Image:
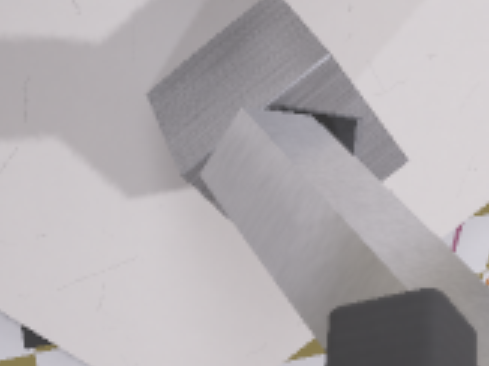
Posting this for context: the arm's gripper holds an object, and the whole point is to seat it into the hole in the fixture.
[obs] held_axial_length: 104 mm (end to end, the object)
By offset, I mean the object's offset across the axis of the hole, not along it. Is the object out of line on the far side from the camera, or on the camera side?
On the camera side, 9.6 mm.
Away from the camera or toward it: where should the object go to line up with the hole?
Away from it
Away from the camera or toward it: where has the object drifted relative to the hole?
Toward it
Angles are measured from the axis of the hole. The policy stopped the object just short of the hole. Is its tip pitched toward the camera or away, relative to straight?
Its tip is pitched away from the camera.
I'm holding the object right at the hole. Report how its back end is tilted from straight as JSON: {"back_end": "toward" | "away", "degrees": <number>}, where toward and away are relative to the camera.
{"back_end": "toward", "degrees": 2}
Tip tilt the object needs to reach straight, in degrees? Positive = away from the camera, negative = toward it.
-2°
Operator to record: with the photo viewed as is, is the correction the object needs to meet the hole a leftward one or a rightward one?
Rightward
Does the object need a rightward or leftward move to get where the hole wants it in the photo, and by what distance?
Rightward, 5.2 mm
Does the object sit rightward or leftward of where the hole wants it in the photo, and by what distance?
Leftward, 5.2 mm
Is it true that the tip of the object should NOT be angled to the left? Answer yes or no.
yes
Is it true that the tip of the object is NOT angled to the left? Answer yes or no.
no
